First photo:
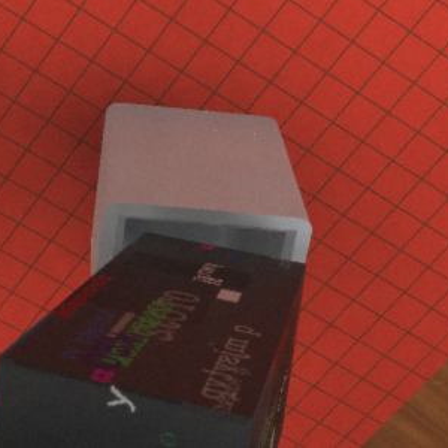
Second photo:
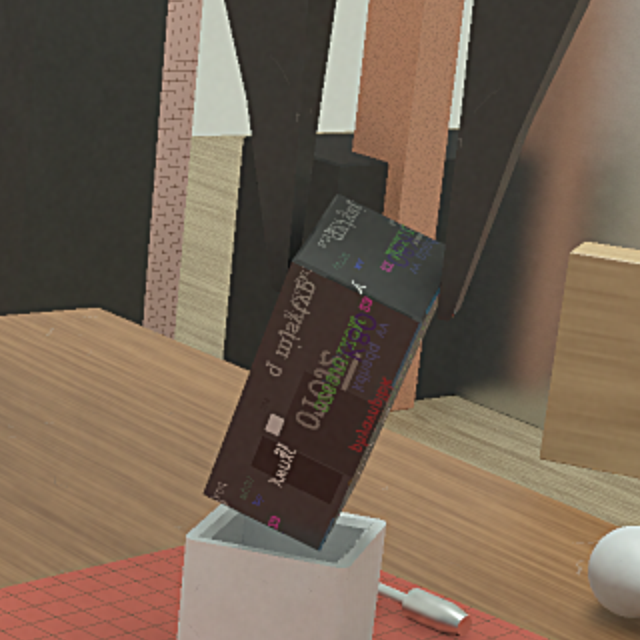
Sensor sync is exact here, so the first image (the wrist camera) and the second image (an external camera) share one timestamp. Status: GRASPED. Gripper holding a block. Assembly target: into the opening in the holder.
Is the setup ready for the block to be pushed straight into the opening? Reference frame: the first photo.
Not yet. Tilt the block's tail end 13° right and 24° farther from the camera, pivoting on its tip. Shift the block 3 mm left and 1 mm farther from the camera. Then slide it straight in.
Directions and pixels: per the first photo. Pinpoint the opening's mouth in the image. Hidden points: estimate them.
(195, 296)
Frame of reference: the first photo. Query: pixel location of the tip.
(213, 326)
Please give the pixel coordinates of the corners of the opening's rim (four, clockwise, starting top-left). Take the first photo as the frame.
(125, 222), (287, 236), (260, 364), (108, 352)
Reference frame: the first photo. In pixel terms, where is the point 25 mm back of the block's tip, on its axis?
(191, 364)
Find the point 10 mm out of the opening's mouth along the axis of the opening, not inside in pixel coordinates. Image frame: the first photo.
(199, 323)
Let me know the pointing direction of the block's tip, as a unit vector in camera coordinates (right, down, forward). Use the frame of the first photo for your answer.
[0.26, -0.02, 0.97]
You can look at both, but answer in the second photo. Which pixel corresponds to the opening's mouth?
(288, 529)
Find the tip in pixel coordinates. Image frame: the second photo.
(281, 488)
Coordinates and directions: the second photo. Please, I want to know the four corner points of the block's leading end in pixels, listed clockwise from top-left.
(247, 428), (355, 480), (317, 550), (205, 496)
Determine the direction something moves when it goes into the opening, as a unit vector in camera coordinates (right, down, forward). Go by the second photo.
[-0.09, 0.93, 0.36]
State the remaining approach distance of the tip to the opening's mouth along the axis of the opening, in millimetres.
13 mm
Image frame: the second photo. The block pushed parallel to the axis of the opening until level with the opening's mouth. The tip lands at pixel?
(277, 529)
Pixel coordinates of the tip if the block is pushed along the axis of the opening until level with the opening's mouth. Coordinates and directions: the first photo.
(208, 291)
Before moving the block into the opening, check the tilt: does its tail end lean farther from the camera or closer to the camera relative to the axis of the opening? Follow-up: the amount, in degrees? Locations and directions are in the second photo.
24° closer
